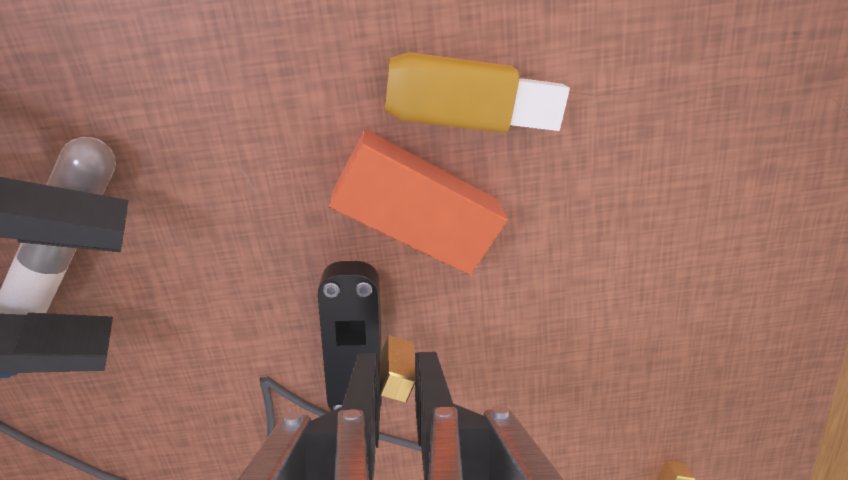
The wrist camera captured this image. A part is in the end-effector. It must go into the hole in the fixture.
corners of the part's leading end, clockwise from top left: [389, 335], [411, 342], [402, 361], [381, 354]
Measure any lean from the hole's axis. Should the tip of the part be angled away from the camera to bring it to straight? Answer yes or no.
no
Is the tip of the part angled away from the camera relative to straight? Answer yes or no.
yes
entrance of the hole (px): [350, 333]
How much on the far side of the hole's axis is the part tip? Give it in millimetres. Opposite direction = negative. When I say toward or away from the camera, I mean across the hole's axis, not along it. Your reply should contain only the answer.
+2.9
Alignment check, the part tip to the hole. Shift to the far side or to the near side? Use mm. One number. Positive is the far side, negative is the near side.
-2.9
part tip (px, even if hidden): [396, 348]
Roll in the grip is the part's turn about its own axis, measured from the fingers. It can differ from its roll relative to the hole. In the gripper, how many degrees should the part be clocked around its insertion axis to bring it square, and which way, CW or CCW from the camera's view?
21° CCW
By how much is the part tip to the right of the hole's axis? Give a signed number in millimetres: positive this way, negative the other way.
+17.9
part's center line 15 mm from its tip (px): [397, 371]
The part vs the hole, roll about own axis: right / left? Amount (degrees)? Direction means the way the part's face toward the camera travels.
21° right
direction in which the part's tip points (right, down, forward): [-0.07, -0.35, 0.93]
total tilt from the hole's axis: 5°
